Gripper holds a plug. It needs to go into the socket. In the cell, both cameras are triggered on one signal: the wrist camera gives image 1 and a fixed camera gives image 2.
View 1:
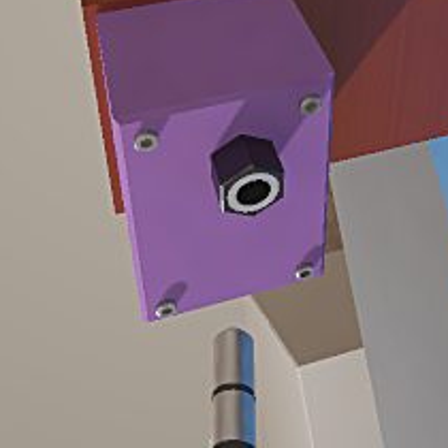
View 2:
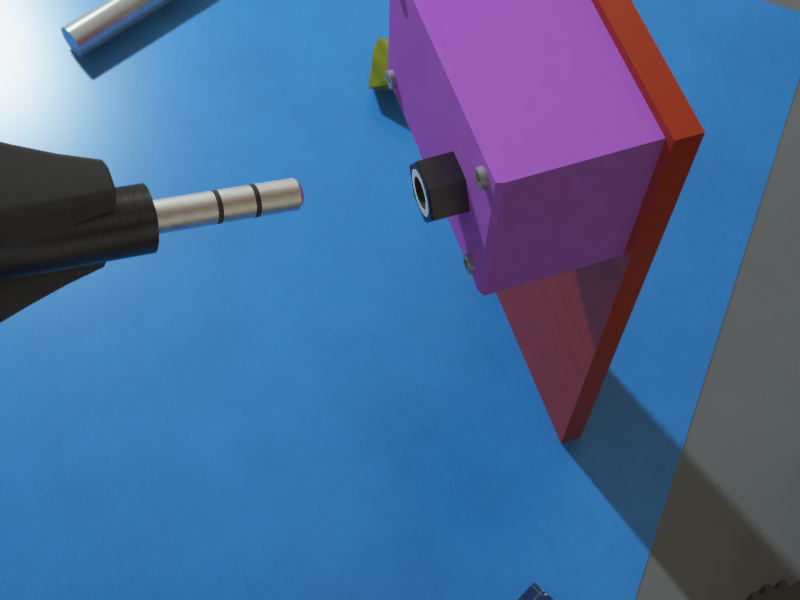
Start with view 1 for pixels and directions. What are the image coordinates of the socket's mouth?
[253, 192]
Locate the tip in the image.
[233, 336]
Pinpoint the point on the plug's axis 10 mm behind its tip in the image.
[233, 403]
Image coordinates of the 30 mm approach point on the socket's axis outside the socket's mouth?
[308, 346]
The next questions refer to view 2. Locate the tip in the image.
[299, 193]
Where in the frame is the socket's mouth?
[420, 192]
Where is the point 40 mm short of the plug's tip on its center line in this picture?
[93, 227]
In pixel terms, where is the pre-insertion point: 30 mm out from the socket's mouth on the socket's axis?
[278, 231]
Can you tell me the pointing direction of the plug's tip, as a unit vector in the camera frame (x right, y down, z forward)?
[0.89, -0.19, 0.42]
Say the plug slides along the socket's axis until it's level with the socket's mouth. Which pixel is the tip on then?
[421, 160]
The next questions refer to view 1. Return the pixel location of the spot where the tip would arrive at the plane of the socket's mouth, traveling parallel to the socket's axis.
[198, 208]
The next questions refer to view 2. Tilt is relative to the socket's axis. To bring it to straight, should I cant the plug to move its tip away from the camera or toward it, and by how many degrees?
Tip toward the camera, 14°
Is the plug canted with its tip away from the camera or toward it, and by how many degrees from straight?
Tip away from the camera, 14°
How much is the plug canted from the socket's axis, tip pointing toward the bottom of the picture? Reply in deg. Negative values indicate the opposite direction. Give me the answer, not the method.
+5
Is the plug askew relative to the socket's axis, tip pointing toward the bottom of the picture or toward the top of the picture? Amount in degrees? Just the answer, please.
Down, 5°
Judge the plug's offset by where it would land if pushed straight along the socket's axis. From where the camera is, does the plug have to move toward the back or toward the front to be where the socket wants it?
back
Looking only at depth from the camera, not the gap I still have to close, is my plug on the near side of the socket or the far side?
It's on the near side.
